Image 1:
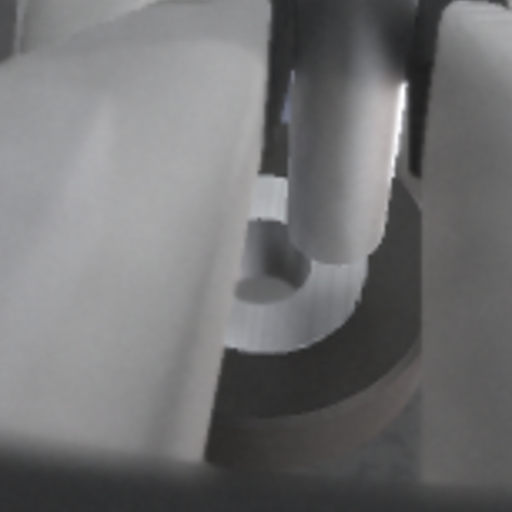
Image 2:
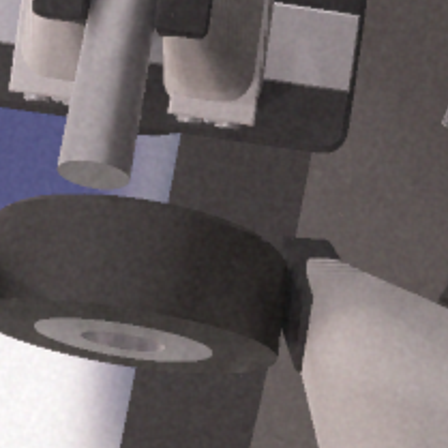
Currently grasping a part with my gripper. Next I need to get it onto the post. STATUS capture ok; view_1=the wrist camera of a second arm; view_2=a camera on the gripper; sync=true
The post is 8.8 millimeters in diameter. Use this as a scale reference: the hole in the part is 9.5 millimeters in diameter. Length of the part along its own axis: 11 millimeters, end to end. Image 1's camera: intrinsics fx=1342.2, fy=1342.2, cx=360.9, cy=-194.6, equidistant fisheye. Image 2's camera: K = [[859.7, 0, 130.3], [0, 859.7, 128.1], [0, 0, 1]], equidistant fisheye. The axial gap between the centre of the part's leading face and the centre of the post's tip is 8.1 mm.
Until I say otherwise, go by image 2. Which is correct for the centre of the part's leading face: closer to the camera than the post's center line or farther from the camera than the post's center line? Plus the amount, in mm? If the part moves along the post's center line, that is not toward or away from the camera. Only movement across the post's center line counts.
0.5 mm closer
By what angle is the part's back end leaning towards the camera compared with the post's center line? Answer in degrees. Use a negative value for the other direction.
0
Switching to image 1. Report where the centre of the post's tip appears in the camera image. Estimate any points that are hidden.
(335, 223)
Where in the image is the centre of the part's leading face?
(261, 260)
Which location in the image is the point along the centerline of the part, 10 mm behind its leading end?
(261, 310)
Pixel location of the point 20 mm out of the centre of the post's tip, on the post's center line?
(325, 327)
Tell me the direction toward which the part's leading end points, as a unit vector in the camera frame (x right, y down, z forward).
[0.06, -0.77, -0.64]
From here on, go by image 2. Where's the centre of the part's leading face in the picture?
(138, 247)
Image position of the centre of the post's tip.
(93, 175)
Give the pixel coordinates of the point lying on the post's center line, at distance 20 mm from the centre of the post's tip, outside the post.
(64, 339)
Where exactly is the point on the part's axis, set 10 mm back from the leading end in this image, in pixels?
(124, 331)
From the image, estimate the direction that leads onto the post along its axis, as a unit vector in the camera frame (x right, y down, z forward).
[0.15, -0.90, 0.42]
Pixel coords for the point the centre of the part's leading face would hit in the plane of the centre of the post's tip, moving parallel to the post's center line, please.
(148, 182)
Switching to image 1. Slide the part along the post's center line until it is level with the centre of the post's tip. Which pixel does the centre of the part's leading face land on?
(261, 214)
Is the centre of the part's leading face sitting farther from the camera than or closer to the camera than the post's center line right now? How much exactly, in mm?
0.5 mm farther
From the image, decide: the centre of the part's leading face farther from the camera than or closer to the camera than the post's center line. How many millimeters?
0.5 mm farther
